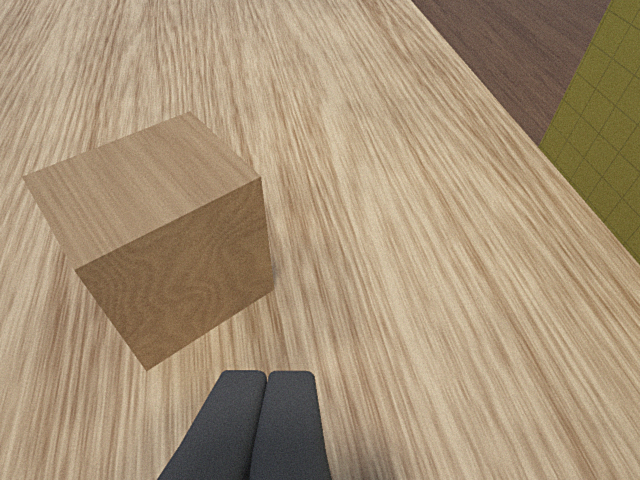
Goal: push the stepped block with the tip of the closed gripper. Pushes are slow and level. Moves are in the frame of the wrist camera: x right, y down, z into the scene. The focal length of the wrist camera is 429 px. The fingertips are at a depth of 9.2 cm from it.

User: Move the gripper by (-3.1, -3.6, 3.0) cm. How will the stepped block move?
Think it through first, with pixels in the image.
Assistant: The push goes from (268, 414) to (173, 245).
In the image, it goes mostly up.
The center of mass is at (157, 232). Projected to the push's height, it's at (145, 204).
The push's line passes through the center of mass.
Pushing up, through the center of mass, slides it with almost no turn.
Answer: It slides along with almost no turn.

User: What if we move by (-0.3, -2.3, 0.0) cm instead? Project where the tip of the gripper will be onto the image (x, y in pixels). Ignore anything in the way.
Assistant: (255, 307)

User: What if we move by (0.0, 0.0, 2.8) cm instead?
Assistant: (280, 373)

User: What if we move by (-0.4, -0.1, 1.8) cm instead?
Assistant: (260, 382)
